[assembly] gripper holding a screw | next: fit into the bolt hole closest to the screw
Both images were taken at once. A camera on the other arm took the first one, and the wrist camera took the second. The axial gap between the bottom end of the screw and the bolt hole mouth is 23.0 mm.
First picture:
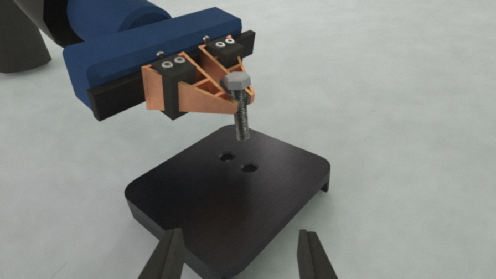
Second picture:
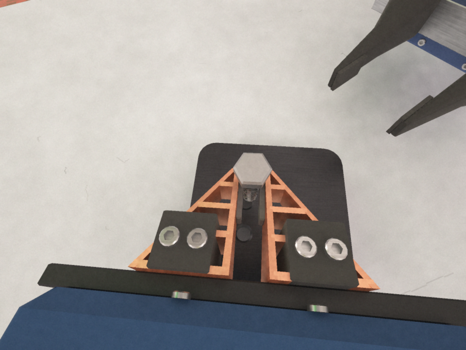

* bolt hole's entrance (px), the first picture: (249, 167)
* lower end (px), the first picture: (242, 137)
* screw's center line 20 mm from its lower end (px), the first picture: (239, 107)
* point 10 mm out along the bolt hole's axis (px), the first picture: (248, 154)
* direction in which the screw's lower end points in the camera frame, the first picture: [0.07, 0.83, 0.55]
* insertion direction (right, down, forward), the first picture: [0.07, 0.83, 0.55]
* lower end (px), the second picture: (249, 194)
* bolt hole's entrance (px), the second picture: (245, 201)
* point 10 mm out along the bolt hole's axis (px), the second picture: (245, 197)
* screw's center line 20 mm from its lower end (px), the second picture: (250, 183)
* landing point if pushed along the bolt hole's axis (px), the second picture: (248, 203)
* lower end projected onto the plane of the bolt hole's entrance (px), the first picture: (245, 167)
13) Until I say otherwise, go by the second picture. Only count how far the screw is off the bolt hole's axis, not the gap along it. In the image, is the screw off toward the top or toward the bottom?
Bottom
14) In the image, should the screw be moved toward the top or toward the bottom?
Top
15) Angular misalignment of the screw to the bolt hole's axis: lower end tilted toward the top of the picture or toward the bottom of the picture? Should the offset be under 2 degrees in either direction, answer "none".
none
